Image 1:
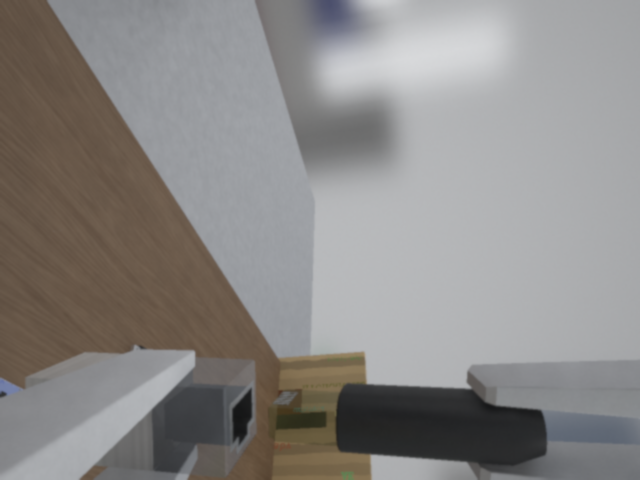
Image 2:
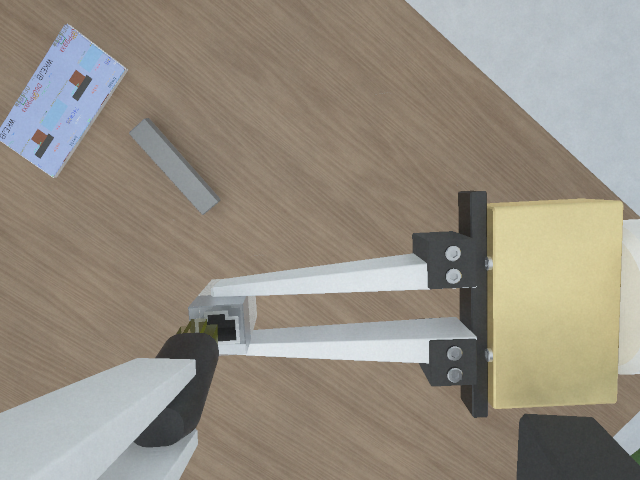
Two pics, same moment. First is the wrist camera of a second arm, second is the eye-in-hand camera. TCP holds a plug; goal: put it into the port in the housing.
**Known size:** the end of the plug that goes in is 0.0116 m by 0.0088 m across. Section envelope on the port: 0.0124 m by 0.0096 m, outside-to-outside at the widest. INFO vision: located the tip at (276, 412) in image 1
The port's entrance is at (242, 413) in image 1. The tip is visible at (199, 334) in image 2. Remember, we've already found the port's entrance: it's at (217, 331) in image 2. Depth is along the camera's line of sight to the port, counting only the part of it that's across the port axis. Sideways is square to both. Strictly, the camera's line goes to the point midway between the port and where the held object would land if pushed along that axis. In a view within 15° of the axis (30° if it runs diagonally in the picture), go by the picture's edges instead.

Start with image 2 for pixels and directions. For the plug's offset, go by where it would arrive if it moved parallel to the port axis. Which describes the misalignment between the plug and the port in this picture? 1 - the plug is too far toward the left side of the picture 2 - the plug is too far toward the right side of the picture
1
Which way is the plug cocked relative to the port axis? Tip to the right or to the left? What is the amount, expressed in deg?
Left, 3°
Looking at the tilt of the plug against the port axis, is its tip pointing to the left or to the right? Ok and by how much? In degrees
Left, 3°
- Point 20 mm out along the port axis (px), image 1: (333, 419)
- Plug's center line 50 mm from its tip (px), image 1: (513, 426)
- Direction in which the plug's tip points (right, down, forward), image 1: [-0.98, 0.03, 0.22]
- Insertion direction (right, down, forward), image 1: [-0.98, 0.01, 0.18]
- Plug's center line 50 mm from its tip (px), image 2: (161, 415)
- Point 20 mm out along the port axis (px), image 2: (206, 352)
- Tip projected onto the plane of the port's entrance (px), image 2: (203, 328)
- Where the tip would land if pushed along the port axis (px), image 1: (249, 410)
